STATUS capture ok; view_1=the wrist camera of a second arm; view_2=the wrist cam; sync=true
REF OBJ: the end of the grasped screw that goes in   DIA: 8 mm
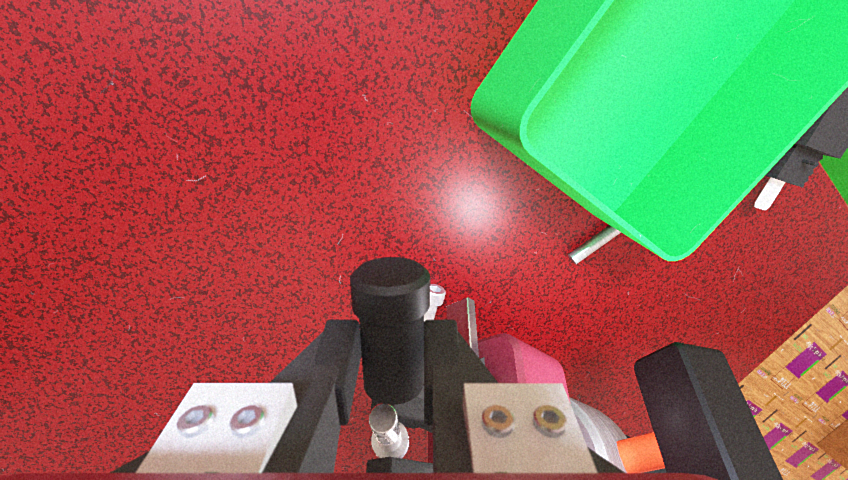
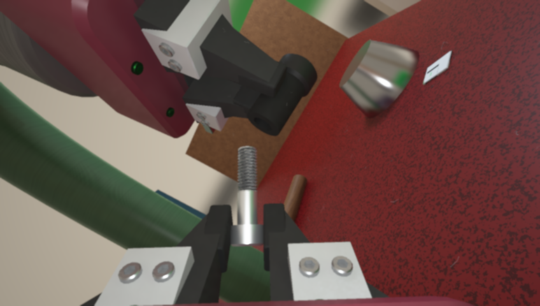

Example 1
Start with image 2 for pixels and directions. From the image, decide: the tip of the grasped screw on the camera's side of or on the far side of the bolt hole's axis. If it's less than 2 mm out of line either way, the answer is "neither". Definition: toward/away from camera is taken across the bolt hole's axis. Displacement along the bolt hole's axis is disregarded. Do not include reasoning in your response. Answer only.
far side
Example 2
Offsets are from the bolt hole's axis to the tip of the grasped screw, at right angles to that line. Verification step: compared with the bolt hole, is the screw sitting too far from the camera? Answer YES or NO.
YES
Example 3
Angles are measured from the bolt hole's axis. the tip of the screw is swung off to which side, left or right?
left
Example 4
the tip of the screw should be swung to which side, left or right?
right
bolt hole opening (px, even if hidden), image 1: (393, 382)
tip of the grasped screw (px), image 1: (382, 417)
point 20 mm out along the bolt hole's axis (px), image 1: (395, 439)
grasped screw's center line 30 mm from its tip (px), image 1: (389, 438)
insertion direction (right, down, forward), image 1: [0.00, -0.93, -0.37]
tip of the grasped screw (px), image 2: (247, 149)
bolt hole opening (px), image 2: (262, 124)
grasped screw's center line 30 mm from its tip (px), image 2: (247, 223)
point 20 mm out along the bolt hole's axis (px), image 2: (236, 163)
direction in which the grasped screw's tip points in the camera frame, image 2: [-0.03, -0.94, 0.33]
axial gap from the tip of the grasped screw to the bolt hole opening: 11.7 mm
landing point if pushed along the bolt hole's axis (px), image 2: (261, 127)
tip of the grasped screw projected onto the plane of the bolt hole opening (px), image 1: (381, 383)
